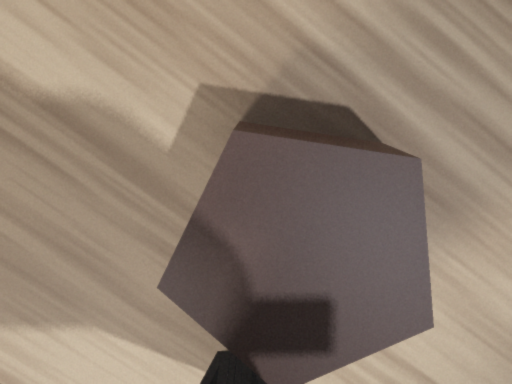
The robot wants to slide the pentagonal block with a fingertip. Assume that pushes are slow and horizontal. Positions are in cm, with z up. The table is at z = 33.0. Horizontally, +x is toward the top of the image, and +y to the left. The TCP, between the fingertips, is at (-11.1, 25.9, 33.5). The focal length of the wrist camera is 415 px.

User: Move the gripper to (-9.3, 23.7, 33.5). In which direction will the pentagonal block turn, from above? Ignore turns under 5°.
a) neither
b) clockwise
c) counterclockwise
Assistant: c
